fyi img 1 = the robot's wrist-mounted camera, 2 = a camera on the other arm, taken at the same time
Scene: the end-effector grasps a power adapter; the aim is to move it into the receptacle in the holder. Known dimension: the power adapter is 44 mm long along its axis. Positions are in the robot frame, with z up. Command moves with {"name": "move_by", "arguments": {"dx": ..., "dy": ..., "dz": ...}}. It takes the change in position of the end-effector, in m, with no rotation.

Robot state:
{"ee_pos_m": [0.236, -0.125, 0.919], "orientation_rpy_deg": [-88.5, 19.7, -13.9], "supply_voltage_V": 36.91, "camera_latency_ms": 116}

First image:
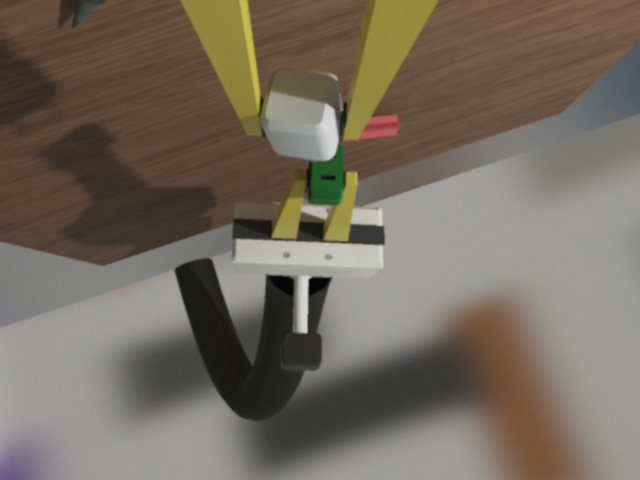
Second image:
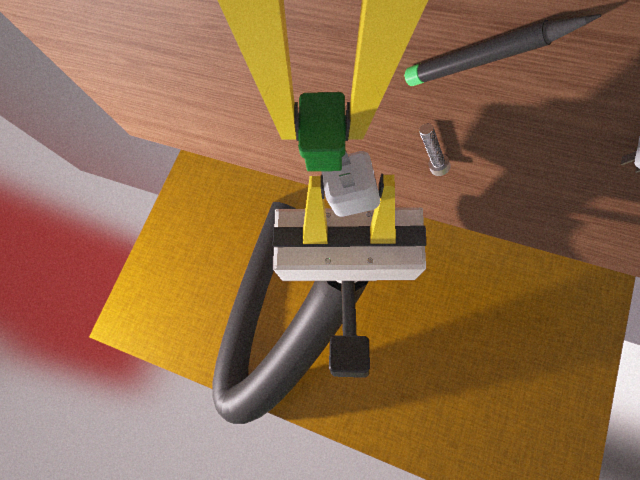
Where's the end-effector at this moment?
[0.236, -0.125, 0.919]

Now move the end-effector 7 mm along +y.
{"name": "move_by", "arguments": {"dx": 0.000, "dy": 0.007, "dz": 0.000}}
